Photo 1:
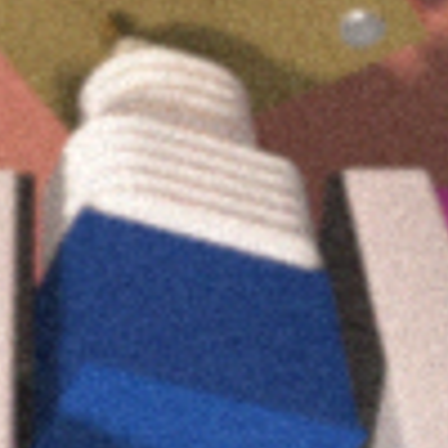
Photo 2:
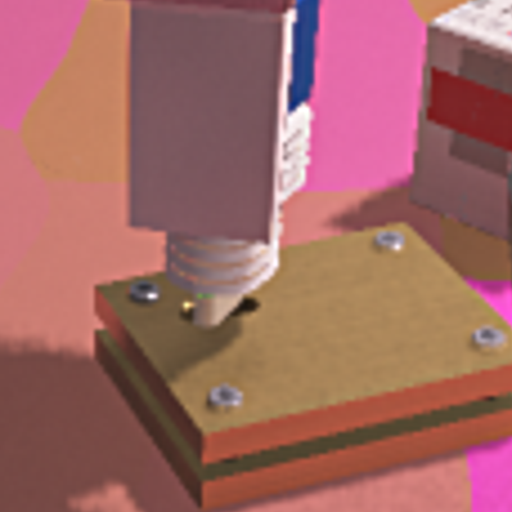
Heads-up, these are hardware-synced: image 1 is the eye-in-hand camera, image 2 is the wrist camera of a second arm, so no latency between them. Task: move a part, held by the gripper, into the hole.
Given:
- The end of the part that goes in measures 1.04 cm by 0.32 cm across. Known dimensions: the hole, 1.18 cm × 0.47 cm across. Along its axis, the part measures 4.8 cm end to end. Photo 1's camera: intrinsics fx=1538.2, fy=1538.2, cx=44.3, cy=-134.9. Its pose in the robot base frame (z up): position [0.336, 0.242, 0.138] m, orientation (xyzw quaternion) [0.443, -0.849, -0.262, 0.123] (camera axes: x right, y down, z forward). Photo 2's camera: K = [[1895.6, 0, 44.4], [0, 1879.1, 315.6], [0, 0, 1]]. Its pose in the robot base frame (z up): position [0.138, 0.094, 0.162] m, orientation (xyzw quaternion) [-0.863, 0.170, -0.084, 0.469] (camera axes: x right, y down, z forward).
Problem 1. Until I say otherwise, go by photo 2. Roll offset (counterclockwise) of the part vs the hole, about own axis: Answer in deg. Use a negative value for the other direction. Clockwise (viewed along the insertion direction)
+36
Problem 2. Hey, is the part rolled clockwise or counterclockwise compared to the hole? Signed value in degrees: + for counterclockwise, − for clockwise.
+36
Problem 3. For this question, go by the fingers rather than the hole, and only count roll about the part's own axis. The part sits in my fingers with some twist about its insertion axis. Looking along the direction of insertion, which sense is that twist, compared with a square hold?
Clockwise
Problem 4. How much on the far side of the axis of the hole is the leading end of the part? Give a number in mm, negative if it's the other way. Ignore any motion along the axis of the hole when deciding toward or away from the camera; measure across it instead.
-2.2
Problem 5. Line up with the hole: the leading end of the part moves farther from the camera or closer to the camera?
farther
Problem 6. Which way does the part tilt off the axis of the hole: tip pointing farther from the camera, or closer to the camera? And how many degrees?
1 degree farther
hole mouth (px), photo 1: (138, 52)
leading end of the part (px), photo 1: (159, 58)
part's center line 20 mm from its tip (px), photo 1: (172, 195)
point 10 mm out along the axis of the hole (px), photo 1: (140, 117)
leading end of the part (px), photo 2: (218, 310)
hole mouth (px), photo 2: (219, 308)
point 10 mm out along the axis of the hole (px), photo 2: (221, 249)
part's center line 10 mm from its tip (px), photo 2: (221, 252)
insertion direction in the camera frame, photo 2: [0.01, 0.84, 0.55]
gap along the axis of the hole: 1.1 mm
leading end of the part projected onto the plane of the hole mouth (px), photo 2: (218, 316)
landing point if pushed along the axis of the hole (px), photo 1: (158, 51)
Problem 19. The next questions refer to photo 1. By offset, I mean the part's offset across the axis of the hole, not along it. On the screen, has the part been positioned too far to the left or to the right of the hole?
It has been positioned too far to the right.
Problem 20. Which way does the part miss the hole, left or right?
right
